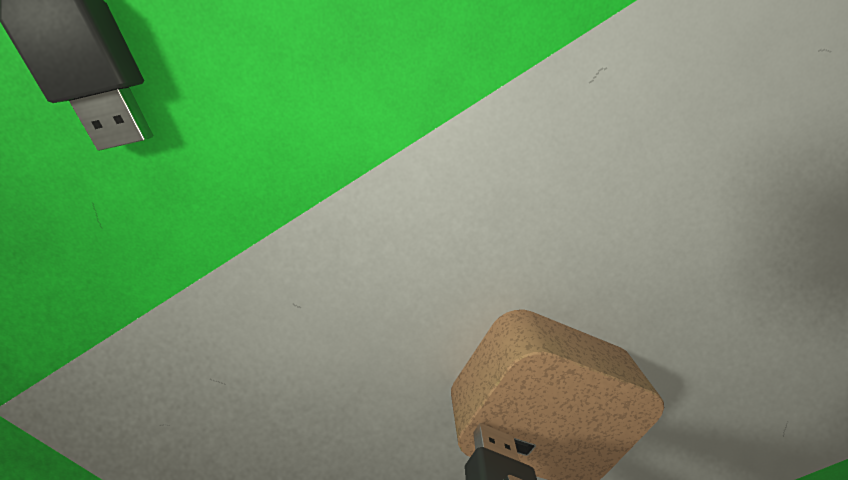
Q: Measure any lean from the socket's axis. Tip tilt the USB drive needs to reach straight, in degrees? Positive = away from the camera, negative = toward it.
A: -7.2°

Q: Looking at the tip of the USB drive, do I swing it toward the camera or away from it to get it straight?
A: Toward

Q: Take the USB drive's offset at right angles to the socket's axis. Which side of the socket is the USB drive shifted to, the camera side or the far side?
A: The camera side, 9.9 mm.

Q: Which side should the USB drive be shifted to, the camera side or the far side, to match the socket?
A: The far side, 9.9 mm.

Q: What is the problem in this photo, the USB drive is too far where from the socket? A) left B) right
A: A

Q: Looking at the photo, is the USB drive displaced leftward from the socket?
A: Yes

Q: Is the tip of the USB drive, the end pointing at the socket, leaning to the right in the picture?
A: Yes

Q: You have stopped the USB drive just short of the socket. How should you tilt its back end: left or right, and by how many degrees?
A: Right, 2.1°

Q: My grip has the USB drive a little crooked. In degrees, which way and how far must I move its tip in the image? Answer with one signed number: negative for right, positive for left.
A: 2.1°
